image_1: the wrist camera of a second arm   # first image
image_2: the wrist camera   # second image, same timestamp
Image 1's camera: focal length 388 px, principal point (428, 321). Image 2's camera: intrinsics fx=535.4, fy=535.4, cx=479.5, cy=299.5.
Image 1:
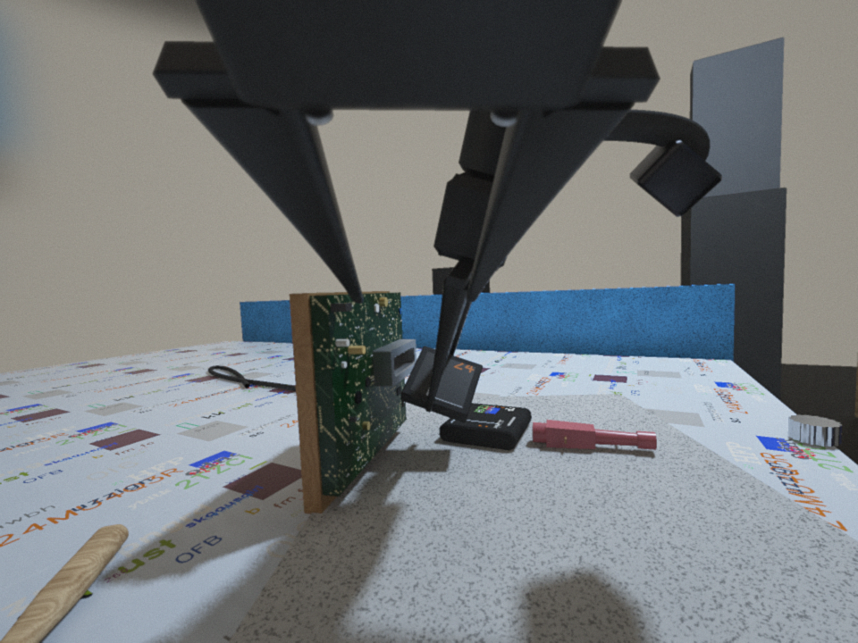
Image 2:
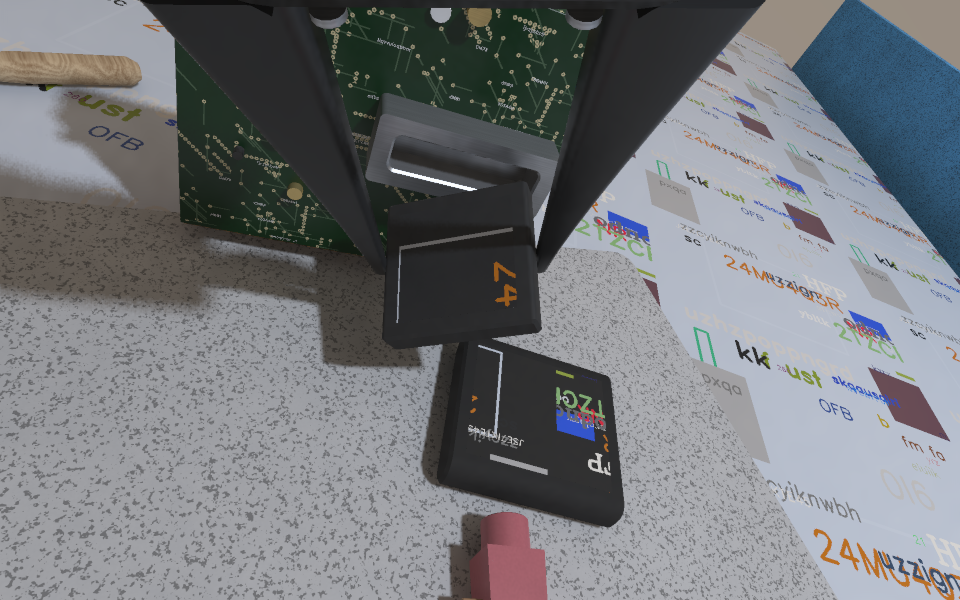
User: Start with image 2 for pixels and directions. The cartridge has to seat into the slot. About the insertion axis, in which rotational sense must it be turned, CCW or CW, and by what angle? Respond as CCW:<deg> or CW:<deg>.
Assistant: CW:38

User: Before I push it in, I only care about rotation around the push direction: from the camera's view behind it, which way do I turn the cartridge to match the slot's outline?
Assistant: Clockwise

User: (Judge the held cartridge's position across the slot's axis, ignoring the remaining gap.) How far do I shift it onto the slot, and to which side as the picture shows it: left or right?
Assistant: 3.5 mm to the right

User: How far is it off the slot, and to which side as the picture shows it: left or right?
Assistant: 3.5 mm to the left

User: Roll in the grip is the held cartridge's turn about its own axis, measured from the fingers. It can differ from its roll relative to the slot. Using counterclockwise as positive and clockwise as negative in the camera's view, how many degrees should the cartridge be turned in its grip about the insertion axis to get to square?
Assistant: -18°

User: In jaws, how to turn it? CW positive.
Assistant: +18°

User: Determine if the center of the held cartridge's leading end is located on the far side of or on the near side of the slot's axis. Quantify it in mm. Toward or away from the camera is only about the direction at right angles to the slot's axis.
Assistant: 7.3 mm to the far side

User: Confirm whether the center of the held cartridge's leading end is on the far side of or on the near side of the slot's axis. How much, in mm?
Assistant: 7.3 mm to the far side

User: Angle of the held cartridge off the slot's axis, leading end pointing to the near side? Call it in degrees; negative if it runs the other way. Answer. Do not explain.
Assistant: 18

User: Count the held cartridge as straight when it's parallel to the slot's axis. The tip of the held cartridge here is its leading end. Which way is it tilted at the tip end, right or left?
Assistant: right

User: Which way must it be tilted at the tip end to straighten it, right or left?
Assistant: left

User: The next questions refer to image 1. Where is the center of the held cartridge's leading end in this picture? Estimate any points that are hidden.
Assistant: (412, 371)

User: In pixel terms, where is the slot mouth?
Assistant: (405, 360)

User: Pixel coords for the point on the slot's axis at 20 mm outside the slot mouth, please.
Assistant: (431, 360)

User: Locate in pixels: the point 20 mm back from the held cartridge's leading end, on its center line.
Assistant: (438, 380)

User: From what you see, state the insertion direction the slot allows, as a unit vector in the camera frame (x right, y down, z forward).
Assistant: [-0.97, 0.02, 0.24]

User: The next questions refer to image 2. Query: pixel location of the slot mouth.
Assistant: (465, 171)

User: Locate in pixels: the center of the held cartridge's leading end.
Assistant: (459, 200)

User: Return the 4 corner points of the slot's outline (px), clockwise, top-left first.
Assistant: (396, 135), (540, 174), (525, 202), (387, 168)

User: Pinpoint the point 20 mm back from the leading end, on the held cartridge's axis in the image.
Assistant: (459, 254)

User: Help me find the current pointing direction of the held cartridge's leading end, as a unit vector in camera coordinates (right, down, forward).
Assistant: [-0.03, -0.92, 0.39]

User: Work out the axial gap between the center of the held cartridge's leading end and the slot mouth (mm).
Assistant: 5.0

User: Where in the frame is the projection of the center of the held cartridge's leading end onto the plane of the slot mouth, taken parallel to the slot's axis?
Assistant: (458, 191)

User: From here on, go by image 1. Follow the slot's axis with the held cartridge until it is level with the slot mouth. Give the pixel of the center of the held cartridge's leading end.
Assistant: (405, 371)

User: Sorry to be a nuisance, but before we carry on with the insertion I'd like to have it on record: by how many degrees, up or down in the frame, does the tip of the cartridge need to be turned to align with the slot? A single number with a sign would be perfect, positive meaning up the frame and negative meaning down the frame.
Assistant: -18°

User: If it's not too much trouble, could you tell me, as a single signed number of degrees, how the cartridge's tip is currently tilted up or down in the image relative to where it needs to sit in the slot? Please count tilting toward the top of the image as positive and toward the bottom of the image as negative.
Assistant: +18°
